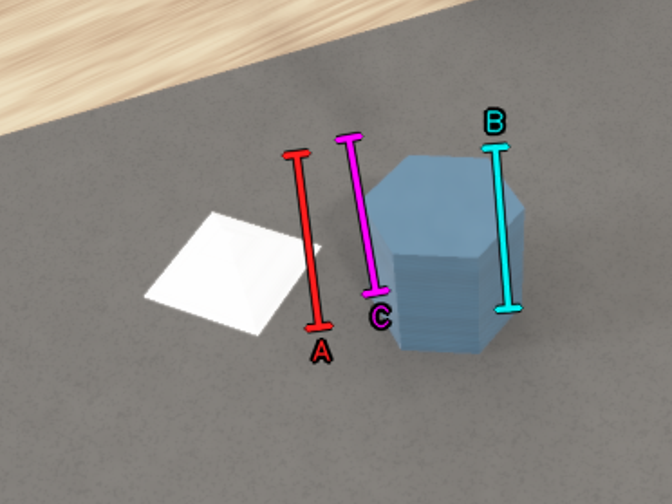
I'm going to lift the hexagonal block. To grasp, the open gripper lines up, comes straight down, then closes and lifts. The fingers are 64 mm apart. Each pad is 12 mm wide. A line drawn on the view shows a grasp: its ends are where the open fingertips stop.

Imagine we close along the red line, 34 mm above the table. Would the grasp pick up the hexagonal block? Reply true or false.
false
